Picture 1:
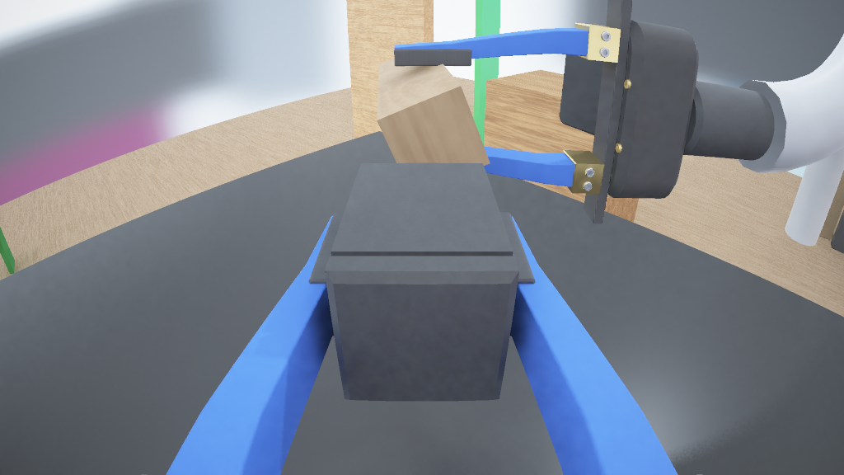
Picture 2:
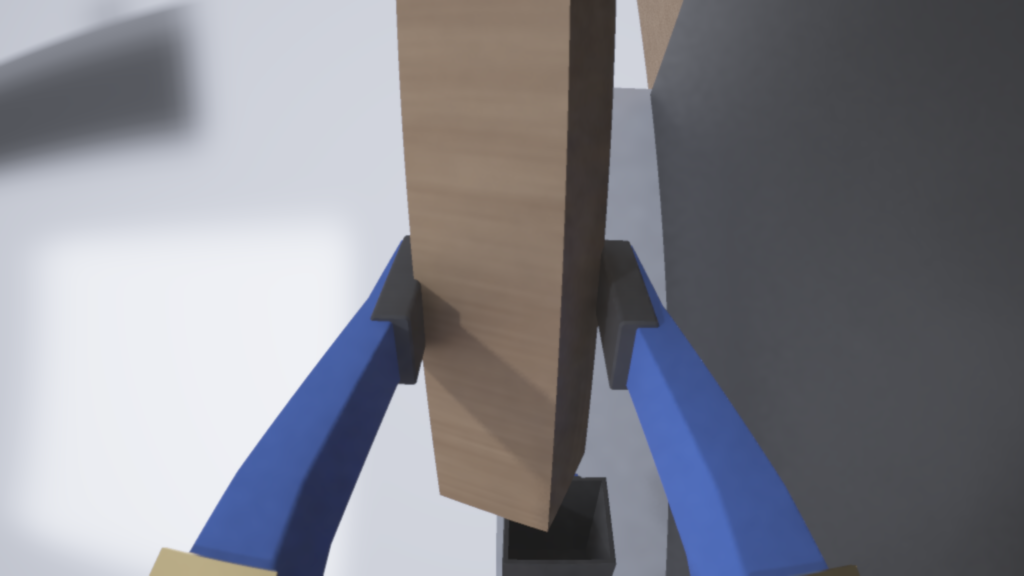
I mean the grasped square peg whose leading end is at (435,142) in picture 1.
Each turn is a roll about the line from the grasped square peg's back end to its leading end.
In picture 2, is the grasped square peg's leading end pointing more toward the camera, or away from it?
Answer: away

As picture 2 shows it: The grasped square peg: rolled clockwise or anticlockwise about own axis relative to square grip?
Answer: clockwise

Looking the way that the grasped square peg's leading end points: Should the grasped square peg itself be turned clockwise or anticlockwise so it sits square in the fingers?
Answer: anticlockwise

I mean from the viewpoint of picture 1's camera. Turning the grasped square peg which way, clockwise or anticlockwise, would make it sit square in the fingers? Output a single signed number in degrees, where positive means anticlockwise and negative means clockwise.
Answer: -22.3

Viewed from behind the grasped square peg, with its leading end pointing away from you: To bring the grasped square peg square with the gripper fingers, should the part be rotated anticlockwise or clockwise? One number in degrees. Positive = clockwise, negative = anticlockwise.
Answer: -22.3
